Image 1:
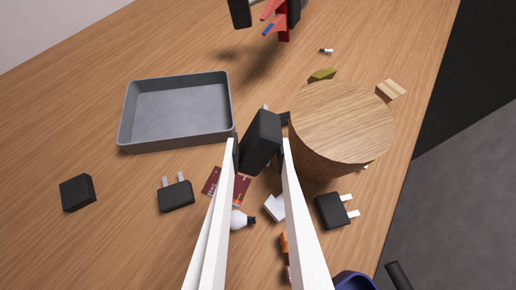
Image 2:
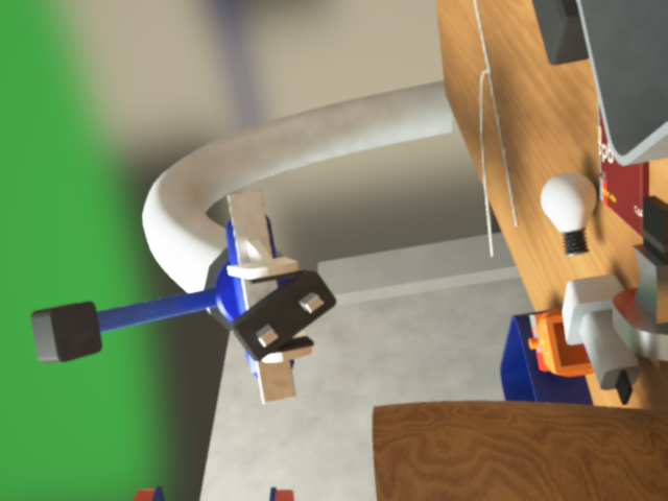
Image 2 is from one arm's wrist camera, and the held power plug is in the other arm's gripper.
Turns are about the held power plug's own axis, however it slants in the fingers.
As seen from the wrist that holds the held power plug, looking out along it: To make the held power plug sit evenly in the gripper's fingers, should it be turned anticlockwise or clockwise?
anticlockwise
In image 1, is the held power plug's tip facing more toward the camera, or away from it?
away
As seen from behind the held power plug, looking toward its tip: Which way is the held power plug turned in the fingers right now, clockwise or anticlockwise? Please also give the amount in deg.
26° clockwise
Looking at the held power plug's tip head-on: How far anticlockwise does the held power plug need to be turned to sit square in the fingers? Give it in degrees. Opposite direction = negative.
-26
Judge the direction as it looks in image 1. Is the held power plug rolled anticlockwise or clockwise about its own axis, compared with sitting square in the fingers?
clockwise
